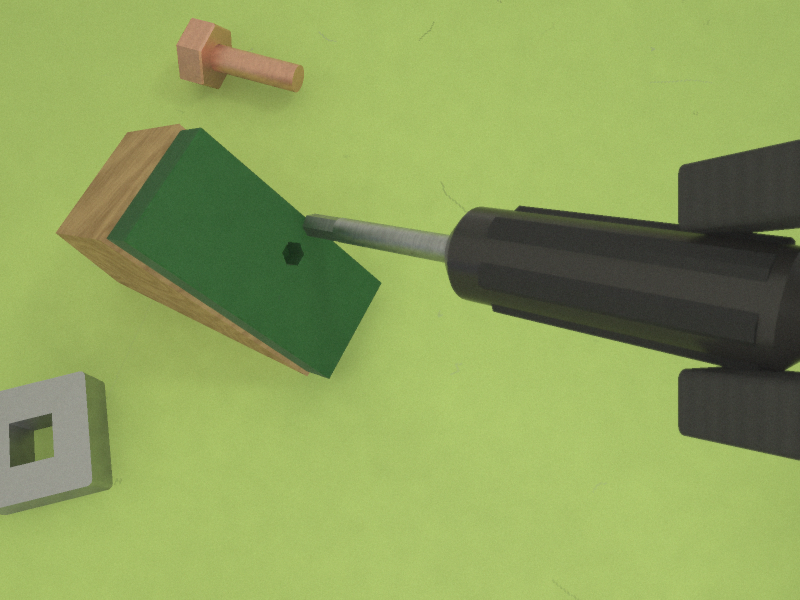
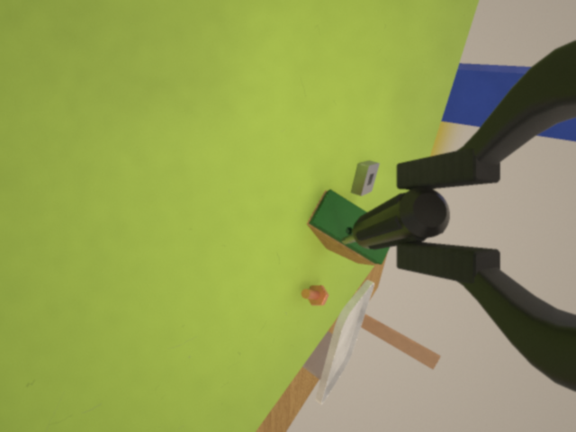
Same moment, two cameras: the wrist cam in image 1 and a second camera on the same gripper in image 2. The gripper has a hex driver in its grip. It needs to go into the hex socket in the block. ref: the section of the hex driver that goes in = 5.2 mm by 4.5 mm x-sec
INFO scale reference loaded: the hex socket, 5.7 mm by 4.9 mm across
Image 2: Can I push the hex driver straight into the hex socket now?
No. Swing the hex driver's back end 5 deg toward the bottom of the picture and 7 deg further from the camera, pivoting on its tip. Roll it 14 deg clockwise, as seen from its back end. Move the hex driver 6.3 mm toward the top of the picture and 4.1 mm further from the camera. Then slide it straight in.
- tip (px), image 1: (310, 224)
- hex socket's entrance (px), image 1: (293, 253)
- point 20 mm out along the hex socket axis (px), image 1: (349, 260)
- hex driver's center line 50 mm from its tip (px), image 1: (500, 258)
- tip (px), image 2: (345, 240)
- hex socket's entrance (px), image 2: (349, 230)
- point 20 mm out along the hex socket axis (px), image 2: (362, 228)
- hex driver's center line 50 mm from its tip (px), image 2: (372, 230)
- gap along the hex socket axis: 0.5 mm
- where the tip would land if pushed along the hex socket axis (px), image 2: (344, 240)
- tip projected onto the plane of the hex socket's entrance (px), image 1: (309, 224)

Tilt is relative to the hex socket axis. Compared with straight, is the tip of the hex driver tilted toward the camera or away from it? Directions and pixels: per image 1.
The tip is tilted 7° toward the camera.

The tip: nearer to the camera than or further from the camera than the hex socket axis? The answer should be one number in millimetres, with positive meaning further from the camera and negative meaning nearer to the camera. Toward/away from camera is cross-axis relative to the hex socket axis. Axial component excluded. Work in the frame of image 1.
3.4
